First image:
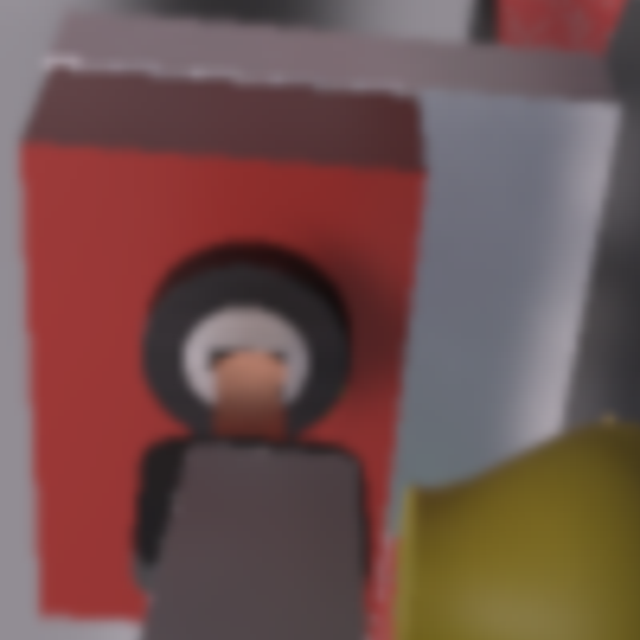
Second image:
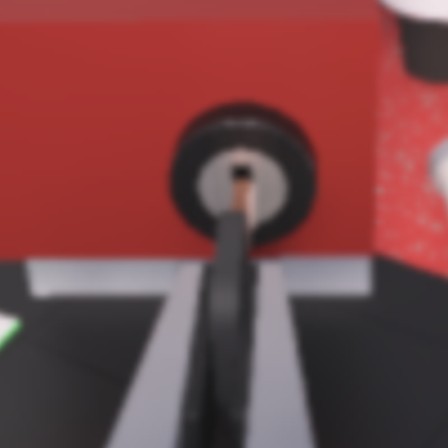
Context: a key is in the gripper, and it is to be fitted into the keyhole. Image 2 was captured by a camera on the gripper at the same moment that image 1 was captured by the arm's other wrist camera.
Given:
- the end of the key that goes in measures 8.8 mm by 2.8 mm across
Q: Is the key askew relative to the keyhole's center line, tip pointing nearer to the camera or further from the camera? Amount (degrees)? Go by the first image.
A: 0°
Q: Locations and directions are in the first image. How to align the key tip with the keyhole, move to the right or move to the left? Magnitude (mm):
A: 1 mm left
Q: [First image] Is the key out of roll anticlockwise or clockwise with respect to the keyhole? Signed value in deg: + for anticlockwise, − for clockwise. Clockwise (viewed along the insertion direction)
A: -1
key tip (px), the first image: (252, 361)
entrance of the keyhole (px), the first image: (246, 362)
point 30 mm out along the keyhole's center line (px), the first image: (232, 512)
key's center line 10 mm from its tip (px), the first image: (252, 407)
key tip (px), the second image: (244, 192)
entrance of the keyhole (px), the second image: (242, 188)
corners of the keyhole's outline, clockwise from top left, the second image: (230, 164), (251, 164), (254, 211), (233, 211)
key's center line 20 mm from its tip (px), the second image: (237, 265)
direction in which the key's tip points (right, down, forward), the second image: [0.01, -0.63, 0.78]
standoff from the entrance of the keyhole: 0 mm
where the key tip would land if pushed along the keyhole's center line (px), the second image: (244, 191)
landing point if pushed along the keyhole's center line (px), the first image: (252, 360)
